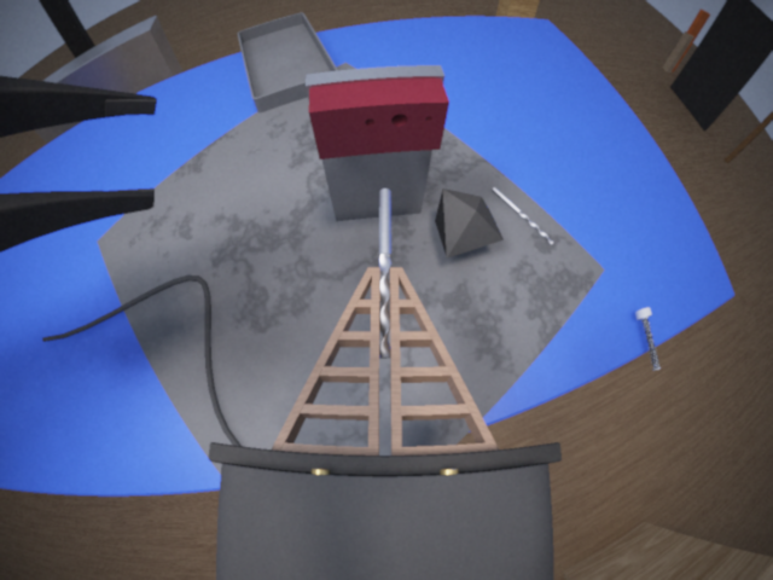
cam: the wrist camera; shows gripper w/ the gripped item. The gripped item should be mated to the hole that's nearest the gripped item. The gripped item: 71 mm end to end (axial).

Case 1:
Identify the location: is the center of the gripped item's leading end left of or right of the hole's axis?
Right

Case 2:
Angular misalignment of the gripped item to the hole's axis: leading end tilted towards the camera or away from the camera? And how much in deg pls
5° away

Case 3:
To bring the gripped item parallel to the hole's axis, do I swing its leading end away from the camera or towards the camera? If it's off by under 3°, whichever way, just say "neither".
Towards

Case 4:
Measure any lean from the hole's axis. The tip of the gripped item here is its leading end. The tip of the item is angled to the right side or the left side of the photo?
It is angled to the right side.

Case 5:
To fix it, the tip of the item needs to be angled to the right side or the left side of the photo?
It needs to be angled to the left side.

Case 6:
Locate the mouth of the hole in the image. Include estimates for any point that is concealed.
(369, 122)

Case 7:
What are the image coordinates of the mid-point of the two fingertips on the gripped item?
(385, 271)

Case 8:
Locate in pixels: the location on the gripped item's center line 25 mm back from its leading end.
(385, 240)

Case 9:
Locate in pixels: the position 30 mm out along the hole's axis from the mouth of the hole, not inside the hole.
(375, 168)

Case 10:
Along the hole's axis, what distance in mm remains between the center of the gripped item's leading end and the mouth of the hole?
42.0 mm

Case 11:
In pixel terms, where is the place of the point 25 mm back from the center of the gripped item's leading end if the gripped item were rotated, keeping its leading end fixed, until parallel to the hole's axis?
(392, 242)

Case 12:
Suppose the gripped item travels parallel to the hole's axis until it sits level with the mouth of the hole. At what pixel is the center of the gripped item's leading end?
(375, 123)
